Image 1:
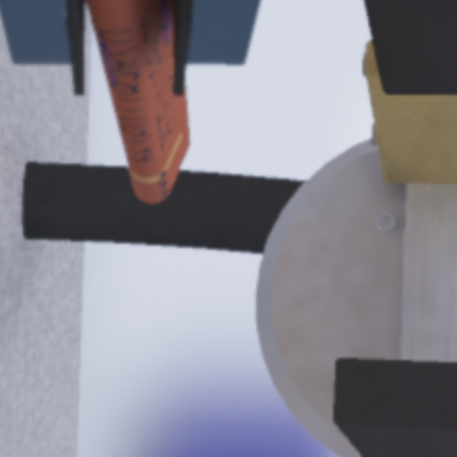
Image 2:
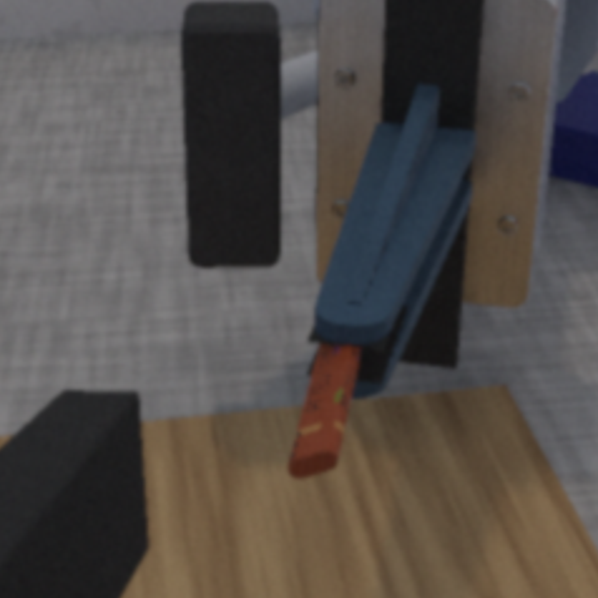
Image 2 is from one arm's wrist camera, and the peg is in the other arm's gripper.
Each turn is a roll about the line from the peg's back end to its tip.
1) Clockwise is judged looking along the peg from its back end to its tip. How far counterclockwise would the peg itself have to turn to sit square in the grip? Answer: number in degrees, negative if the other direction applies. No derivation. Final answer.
24

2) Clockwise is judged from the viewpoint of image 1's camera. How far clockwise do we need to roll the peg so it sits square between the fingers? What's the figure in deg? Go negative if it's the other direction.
-24

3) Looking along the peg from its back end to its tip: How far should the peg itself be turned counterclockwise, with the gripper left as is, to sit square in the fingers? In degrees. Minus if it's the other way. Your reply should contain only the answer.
24

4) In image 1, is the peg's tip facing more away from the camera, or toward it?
Away

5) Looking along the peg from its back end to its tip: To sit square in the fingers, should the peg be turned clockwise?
No
